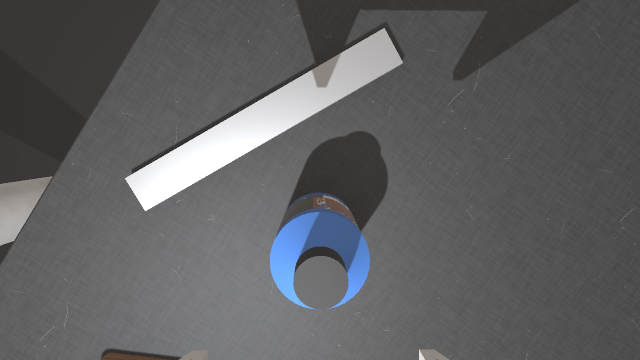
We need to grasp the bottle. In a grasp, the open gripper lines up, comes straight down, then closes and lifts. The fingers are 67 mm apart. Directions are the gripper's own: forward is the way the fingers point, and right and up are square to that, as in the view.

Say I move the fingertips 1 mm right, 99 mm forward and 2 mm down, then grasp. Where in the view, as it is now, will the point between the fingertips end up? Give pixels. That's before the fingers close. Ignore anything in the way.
[316, 268]

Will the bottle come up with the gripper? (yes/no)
yes

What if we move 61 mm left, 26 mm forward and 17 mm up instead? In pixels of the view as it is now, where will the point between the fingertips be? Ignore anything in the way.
[151, 277]

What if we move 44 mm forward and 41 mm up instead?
[314, 207]

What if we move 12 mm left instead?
[276, 357]
